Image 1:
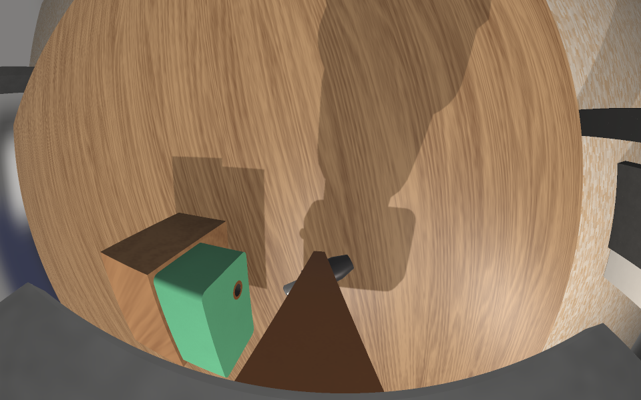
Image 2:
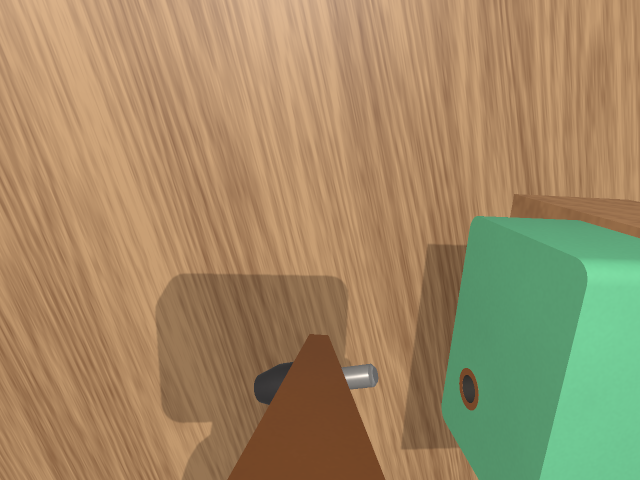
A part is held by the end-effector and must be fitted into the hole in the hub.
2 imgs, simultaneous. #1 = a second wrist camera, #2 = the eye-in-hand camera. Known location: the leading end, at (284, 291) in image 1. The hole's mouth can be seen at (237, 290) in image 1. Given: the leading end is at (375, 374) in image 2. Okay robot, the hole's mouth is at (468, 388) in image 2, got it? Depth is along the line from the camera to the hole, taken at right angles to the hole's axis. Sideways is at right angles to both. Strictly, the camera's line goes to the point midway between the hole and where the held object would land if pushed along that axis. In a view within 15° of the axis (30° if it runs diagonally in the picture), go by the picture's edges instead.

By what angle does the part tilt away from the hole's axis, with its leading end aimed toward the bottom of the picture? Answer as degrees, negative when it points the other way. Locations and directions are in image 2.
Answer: -5
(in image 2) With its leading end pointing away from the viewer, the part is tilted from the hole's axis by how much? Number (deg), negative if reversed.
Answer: -34
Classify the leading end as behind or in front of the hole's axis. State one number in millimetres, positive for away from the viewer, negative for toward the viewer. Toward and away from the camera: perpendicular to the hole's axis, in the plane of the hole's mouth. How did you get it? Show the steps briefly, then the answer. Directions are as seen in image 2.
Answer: Image 2: leading end at (375, 374), hole at (468, 388)
Image 1: leading end at (284, 291), hole at (237, 290)
Let g be the gap along the axis, d the offset away from image 2's camera, and s the offset downward in image 2
s ≈ -3.4 mm
In image 2 it looks 21.1 mm out along the axis: 0.9 g + 0.44 d + 0.01 s = 21.1
In image 1 it looks -4.3 mm across the axis (down is positive): -0.97 d - 0.25 s = -4.3
Solving: g = 20.9 mm, d = 5.3 mm
=> 5.3
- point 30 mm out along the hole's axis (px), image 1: (300, 303)
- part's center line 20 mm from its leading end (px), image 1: (324, 274)
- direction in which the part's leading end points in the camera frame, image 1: [-0.90, 0.39, -0.17]
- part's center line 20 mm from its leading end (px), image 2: (304, 383)
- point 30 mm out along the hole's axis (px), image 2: (343, 390)
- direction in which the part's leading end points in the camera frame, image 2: [0.89, -0.24, -0.39]
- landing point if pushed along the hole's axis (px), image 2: (457, 374)
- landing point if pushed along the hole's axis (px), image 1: (243, 282)
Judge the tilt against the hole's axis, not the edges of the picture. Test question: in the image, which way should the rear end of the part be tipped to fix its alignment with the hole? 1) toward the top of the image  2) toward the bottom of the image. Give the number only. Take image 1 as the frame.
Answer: 2
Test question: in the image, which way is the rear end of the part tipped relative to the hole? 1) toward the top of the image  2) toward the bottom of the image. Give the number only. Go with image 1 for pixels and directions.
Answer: 1
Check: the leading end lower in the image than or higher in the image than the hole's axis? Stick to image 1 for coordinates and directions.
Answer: higher
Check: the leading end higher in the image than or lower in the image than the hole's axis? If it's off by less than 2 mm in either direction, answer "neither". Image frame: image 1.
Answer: higher
